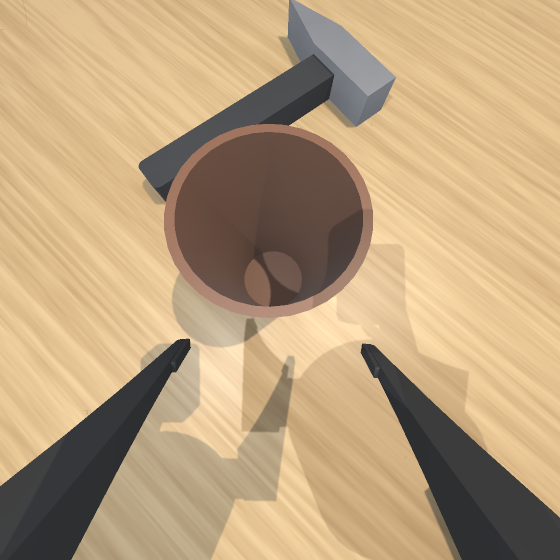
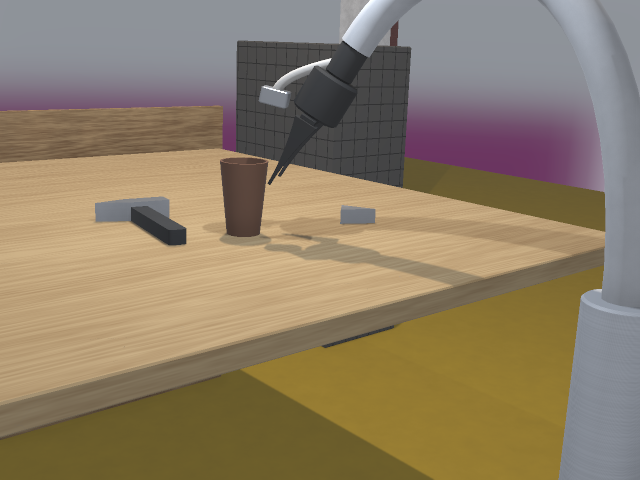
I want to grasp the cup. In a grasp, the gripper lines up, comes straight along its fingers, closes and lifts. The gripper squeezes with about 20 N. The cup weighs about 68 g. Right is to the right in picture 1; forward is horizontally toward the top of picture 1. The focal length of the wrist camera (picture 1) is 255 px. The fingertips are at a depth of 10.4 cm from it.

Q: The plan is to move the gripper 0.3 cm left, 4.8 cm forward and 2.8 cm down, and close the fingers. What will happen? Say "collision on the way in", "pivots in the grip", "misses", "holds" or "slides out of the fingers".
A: holds
